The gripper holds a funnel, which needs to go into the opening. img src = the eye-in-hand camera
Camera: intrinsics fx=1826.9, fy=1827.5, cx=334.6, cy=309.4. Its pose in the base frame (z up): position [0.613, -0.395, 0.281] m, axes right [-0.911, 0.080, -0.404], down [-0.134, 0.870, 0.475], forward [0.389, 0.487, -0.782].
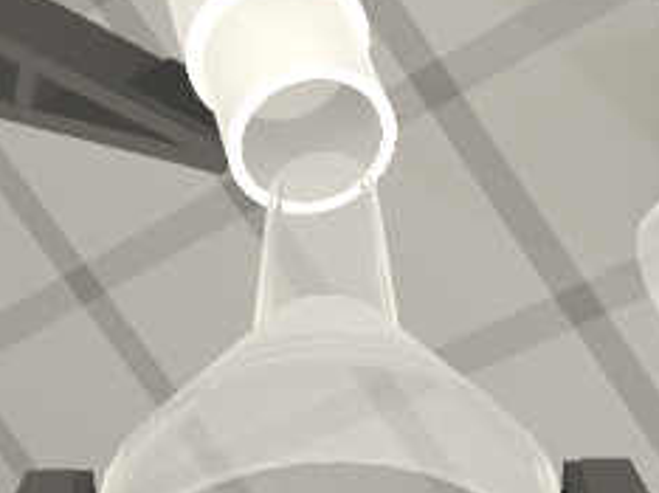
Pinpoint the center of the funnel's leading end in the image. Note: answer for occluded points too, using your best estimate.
(323, 197)
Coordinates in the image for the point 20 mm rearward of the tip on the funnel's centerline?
(325, 330)
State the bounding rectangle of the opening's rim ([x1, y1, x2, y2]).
[240, 78, 382, 202]
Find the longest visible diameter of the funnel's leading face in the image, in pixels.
108
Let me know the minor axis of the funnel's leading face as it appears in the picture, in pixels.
88
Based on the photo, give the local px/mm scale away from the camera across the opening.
8.3
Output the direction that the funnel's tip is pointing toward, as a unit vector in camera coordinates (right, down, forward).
[-0.02, -0.62, 0.78]
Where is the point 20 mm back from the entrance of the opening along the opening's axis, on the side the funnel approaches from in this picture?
(354, 256)
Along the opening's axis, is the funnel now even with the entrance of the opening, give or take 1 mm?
No
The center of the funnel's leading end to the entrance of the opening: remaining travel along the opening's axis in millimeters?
12.3 mm
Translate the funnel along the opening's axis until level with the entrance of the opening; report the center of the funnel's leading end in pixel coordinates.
(298, 128)
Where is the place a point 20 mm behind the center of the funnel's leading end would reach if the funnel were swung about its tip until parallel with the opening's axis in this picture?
(369, 325)
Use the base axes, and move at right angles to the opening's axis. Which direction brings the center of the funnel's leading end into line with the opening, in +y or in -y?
+y
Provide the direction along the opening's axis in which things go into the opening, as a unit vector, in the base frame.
[0.57, -0.16, -0.81]
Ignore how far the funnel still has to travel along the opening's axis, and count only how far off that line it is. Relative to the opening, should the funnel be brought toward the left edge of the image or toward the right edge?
It should be brought toward the right edge.
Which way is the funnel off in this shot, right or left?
It's off to the left.
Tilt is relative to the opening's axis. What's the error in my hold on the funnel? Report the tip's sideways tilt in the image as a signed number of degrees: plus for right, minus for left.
10.5°
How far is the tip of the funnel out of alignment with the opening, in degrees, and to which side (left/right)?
10.5 degrees, right
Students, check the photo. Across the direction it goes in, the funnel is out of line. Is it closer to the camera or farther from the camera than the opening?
Closer
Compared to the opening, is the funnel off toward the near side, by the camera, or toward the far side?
Toward the near side, 2.0 mm.
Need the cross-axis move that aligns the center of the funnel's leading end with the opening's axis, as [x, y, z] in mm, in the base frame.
[-0.9, 1.8, -1.0]
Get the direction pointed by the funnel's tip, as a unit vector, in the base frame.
[0.40, -0.16, -0.90]
